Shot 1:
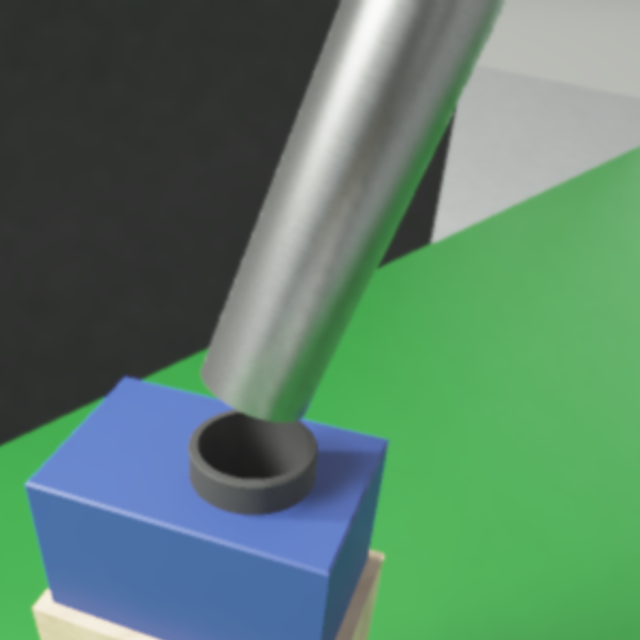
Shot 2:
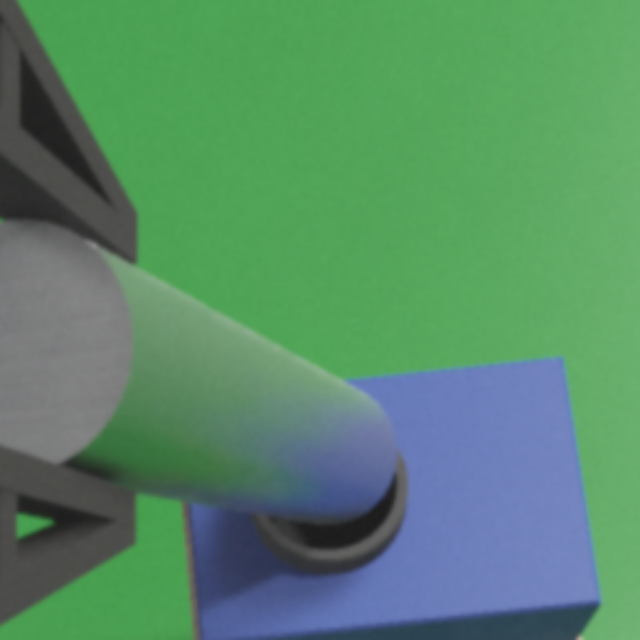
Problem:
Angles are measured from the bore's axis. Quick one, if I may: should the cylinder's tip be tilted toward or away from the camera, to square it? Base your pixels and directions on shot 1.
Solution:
Away
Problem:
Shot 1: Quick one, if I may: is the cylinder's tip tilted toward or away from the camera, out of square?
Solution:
Toward
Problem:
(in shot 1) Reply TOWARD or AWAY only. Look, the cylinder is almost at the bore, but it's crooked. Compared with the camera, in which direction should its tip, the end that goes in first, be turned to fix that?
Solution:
AWAY
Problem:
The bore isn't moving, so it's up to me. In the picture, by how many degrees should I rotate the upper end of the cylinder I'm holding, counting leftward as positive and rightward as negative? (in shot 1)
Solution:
20°
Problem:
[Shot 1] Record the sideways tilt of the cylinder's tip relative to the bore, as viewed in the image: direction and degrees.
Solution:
Left, 20°
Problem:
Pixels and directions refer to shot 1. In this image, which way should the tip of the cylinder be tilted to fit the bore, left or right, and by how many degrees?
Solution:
Right, 20 degrees
